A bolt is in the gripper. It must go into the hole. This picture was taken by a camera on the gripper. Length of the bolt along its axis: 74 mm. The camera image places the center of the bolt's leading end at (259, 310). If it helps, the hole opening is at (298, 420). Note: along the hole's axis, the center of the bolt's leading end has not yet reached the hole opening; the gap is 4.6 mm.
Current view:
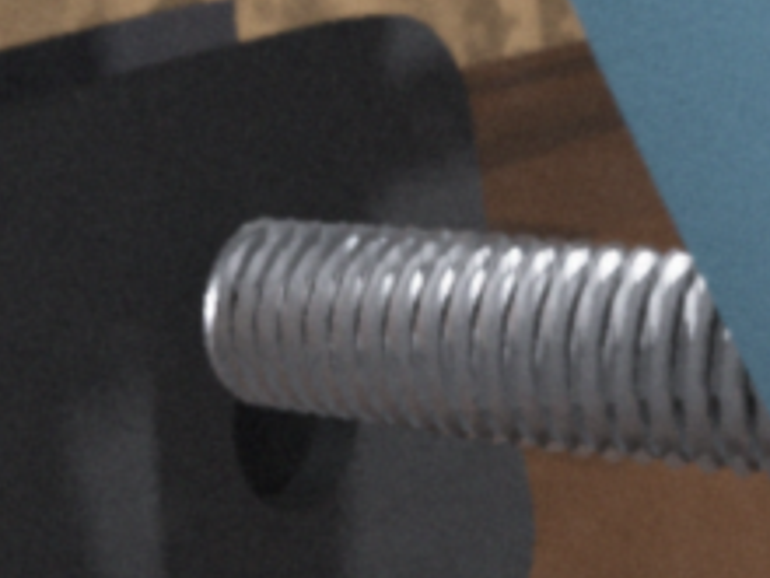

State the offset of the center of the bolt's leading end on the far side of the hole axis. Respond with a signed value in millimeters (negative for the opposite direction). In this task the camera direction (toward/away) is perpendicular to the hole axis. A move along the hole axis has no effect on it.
-11.2

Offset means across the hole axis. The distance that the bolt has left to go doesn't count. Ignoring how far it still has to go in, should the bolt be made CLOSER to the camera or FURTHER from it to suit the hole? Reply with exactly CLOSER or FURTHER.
FURTHER

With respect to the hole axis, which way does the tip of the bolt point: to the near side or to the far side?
near side

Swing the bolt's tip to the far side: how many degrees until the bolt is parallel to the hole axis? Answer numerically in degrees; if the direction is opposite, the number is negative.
+6.7
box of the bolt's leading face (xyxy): [203, 224, 309, 396]
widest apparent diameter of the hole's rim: 184 px
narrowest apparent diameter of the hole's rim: 124 px
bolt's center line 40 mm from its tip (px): (688, 359)
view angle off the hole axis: 45.2 degrees
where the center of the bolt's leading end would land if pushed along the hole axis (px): (225, 306)
